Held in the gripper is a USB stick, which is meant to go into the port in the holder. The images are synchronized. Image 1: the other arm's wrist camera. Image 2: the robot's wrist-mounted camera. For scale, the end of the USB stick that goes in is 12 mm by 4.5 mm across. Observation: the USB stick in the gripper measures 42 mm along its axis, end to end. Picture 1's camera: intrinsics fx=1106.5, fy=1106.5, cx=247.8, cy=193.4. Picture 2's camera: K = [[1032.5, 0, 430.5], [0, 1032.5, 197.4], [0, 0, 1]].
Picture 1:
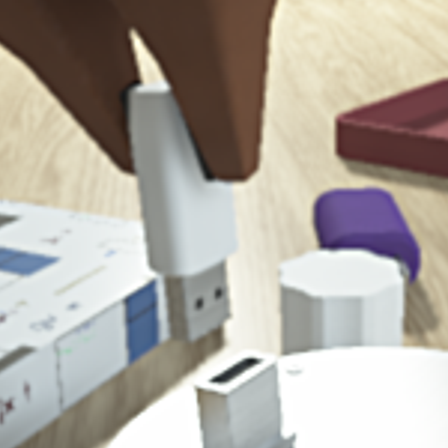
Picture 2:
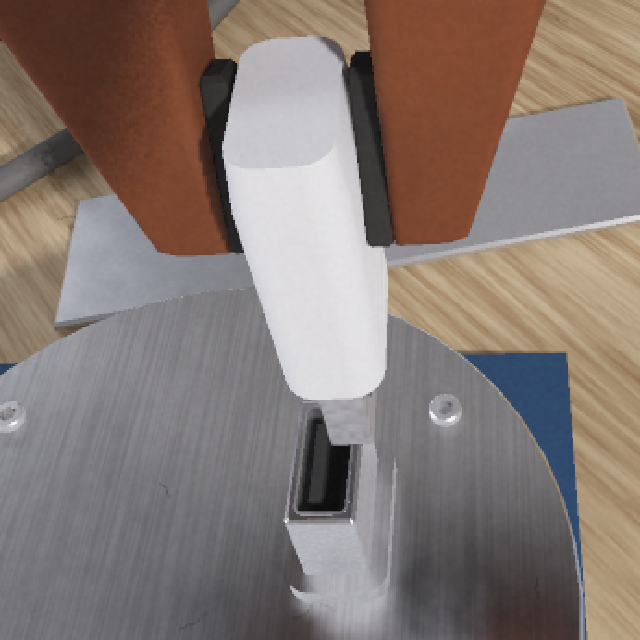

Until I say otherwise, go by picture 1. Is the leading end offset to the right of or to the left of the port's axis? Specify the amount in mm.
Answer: left, 5.0 mm
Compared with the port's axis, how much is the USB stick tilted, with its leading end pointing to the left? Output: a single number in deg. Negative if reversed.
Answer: 0
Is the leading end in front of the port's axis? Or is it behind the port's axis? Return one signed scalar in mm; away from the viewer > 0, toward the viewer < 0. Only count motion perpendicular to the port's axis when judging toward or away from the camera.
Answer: 0.5
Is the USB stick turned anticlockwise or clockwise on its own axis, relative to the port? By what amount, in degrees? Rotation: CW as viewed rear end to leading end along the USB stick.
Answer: anticlockwise, 2 degrees
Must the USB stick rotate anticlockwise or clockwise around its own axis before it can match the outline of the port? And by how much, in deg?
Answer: clockwise, 2 degrees
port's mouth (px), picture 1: (236, 370)
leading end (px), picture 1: (201, 328)
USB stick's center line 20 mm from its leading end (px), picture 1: (189, 214)
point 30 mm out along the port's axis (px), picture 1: (217, 201)
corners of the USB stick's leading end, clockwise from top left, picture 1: (169, 339), (212, 315), (233, 318), (190, 343)
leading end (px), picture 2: (355, 394)
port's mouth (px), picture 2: (325, 457)
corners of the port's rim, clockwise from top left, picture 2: (309, 408), (354, 407), (344, 511), (295, 512)
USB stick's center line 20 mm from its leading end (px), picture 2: (327, 277)
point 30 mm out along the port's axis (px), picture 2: (275, 288)
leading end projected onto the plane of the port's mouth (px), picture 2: (365, 434)
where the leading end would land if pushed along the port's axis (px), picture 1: (207, 372)
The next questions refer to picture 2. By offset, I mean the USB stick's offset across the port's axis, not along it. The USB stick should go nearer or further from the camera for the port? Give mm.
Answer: Nearer, 1.4 mm.
